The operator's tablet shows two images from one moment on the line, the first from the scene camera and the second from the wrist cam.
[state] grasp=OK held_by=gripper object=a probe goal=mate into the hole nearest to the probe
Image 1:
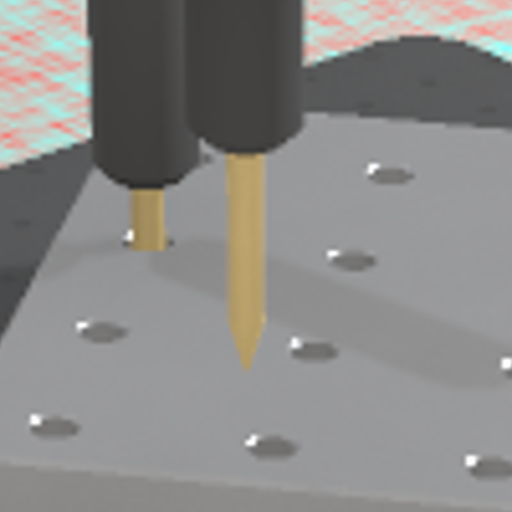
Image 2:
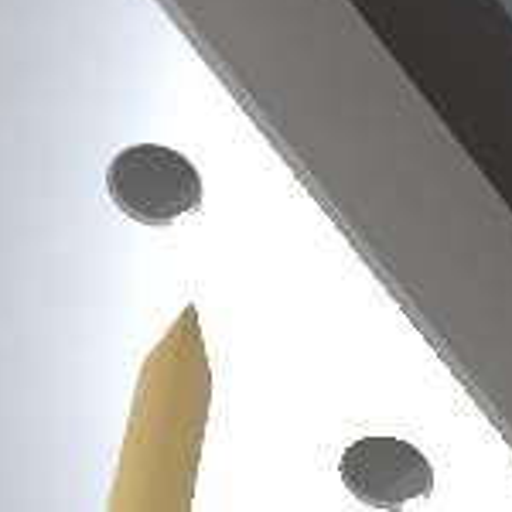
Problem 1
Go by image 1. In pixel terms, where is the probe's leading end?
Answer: [246, 370]
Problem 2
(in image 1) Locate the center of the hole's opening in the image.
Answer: [272, 446]
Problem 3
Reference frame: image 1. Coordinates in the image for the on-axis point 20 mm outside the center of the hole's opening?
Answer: [271, 286]
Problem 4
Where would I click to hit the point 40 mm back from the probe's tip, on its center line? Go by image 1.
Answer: [244, 45]
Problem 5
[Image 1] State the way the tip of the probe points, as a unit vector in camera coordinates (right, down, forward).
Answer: [-0.05, 0.78, 0.62]
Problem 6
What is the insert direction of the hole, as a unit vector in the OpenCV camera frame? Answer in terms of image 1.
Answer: [-0.04, 0.82, 0.57]
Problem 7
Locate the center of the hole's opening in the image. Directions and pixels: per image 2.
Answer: [154, 185]
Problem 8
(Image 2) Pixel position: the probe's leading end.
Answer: [191, 307]
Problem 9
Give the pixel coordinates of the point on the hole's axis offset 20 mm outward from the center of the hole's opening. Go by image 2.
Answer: [86, 413]
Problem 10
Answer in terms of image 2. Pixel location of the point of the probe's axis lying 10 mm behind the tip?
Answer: [166, 428]
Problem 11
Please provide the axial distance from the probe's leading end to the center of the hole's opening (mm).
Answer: 11.2 mm
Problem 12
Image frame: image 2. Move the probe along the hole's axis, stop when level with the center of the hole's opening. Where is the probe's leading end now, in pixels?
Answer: [220, 188]
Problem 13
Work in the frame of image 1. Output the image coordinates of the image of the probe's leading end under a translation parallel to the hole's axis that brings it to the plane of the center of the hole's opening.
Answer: [247, 459]
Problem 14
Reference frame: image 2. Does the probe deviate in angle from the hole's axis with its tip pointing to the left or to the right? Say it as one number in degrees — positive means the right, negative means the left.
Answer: -1
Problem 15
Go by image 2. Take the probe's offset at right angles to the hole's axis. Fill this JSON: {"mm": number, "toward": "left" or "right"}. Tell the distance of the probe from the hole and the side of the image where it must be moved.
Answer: {"mm": 4.0, "toward": "left"}
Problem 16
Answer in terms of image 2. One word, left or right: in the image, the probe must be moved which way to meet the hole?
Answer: left
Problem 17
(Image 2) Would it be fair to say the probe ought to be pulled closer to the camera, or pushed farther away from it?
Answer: pushed
